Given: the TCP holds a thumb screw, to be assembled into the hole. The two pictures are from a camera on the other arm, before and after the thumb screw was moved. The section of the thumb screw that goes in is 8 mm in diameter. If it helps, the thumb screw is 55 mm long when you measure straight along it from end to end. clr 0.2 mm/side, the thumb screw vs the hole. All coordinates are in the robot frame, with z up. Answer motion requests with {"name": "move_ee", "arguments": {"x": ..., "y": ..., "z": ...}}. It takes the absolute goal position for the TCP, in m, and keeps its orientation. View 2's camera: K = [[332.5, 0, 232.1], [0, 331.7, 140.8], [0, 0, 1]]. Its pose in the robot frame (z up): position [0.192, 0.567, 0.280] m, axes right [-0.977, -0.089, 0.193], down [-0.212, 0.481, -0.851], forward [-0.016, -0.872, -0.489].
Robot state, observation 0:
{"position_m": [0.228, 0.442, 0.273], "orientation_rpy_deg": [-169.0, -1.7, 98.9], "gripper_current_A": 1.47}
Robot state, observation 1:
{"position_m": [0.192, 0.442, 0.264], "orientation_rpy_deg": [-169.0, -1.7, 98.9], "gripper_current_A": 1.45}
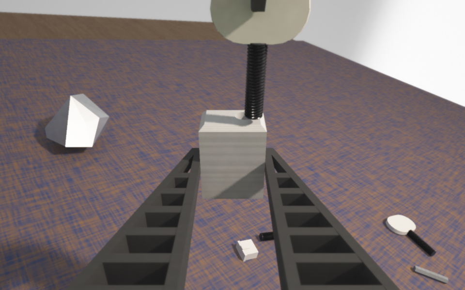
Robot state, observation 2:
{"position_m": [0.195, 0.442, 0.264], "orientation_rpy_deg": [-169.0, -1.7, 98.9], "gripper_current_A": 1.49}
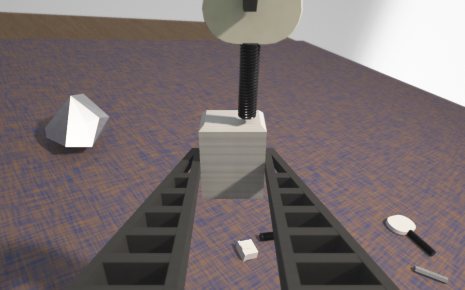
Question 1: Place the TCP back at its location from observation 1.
{"name": "move_ee", "arguments": {"x": 0.192, "y": 0.442, "z": 0.264}}
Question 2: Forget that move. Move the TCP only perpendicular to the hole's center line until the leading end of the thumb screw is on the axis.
{"name": "move_ee", "arguments": {"x": 0.196, "y": 0.435, "z": 0.264}}
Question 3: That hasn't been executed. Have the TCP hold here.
{"name": "move_ee", "arguments": {"x": 0.195, "y": 0.442, "z": 0.264}}
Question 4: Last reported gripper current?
1.49 A
